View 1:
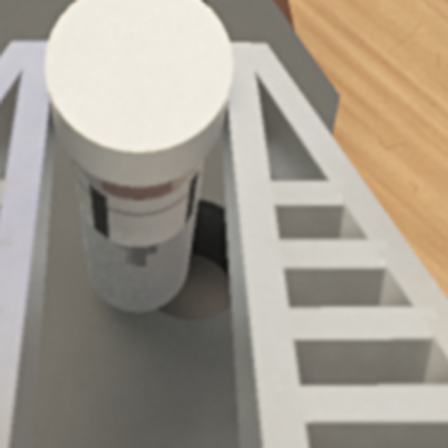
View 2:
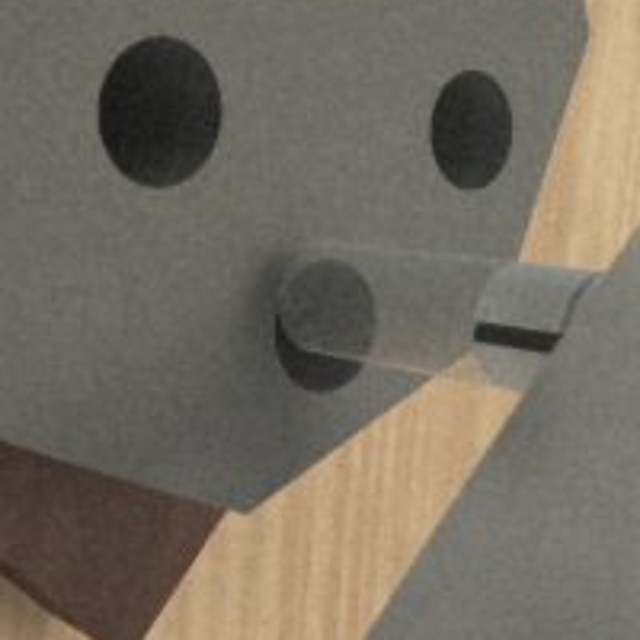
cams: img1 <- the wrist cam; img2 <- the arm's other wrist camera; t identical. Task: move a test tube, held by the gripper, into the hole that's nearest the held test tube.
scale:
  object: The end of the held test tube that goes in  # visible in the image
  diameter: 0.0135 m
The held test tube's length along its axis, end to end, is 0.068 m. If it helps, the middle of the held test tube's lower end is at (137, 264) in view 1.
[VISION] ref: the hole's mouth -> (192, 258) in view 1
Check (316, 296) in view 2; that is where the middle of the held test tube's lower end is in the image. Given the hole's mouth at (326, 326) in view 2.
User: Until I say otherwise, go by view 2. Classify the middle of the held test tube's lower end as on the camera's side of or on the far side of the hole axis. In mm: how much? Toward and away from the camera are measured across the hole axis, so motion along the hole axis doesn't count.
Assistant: 7.1 mm to the camera's side
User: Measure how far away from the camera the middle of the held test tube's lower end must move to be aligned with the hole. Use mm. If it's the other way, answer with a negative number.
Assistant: 7.1
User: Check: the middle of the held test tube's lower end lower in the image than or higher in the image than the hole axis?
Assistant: Higher
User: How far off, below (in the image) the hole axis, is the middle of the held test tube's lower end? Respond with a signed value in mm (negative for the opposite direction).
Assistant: -3.5
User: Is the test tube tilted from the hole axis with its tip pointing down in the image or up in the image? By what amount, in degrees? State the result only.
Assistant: 0.0°
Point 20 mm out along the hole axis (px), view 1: (198, 216)
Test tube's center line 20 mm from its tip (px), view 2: (428, 313)
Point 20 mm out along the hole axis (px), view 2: (433, 345)
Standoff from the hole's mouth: 5.4 mm
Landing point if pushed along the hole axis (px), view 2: (289, 291)
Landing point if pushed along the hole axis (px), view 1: (137, 273)
